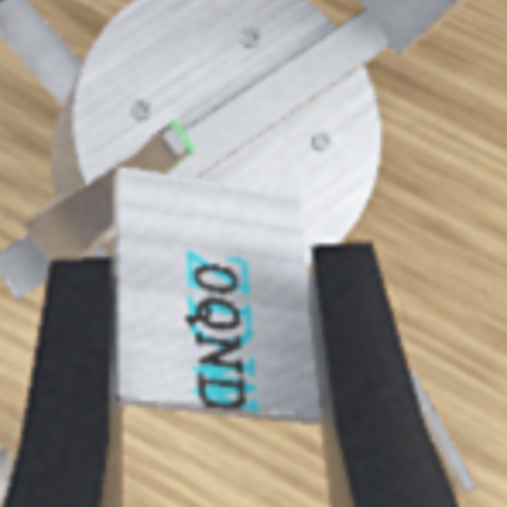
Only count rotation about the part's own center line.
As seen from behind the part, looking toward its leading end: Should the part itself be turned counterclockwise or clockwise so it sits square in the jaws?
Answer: Counterclockwise

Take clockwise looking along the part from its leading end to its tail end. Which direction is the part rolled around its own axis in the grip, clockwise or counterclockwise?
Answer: Counterclockwise

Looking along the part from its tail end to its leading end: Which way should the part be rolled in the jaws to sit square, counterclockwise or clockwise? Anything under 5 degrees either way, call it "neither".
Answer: Counterclockwise

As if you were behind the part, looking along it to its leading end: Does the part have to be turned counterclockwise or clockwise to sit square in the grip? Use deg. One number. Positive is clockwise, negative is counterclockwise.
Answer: -20
